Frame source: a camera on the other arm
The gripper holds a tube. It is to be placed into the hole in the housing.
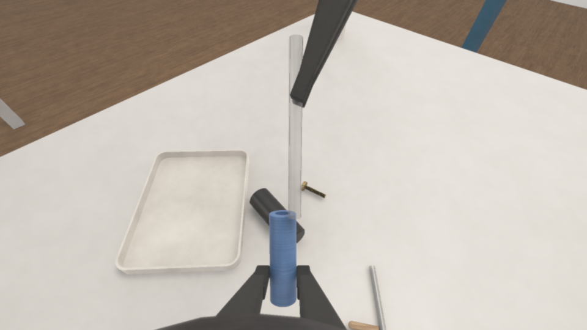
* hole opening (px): [282, 213]
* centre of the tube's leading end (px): [294, 217]
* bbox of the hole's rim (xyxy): [275, 211, 290, 215]
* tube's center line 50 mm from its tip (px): [295, 120]
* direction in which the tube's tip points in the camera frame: [-0.01, 1.00, 0.08]
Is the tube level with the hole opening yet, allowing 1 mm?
yes
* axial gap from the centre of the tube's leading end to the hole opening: 0.2 mm
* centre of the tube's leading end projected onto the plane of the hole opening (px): [294, 217]
